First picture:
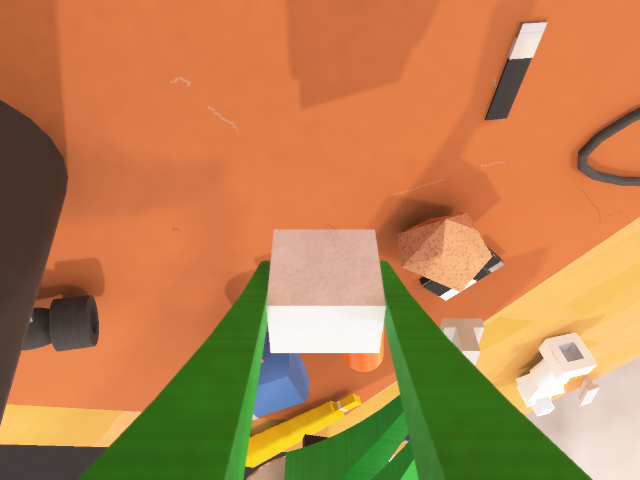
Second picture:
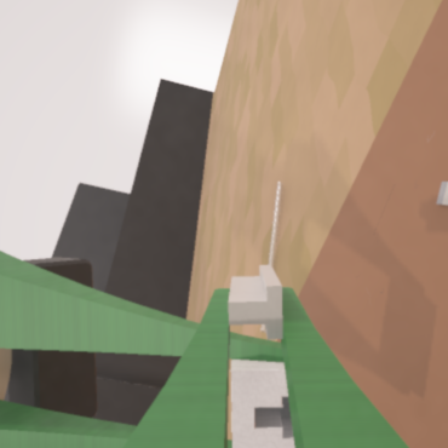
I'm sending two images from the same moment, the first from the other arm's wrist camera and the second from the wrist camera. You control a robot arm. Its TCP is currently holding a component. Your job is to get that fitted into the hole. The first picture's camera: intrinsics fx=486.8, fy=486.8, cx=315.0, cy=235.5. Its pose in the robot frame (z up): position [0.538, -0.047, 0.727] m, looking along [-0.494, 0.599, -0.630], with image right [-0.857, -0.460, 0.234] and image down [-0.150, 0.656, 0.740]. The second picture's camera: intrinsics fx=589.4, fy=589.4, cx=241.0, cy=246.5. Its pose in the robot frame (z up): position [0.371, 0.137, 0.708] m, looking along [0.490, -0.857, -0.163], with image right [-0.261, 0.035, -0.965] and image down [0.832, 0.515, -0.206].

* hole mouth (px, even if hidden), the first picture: (325, 315)
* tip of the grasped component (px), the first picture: (466, 334)
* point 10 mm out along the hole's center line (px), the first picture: (325, 341)
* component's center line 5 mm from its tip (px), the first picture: (462, 347)
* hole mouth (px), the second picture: (276, 417)
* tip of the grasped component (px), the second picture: (251, 284)
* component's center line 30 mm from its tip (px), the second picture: (254, 304)
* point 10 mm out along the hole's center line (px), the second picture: (279, 433)
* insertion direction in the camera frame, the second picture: [0.00, -0.06, 1.00]
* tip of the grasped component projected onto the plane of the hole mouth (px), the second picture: (251, 284)
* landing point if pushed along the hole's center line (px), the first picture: (466, 333)

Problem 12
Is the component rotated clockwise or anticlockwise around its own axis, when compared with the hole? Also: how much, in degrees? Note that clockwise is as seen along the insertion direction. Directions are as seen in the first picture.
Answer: 0°

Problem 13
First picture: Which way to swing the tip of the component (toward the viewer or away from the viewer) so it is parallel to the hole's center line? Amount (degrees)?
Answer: 0°
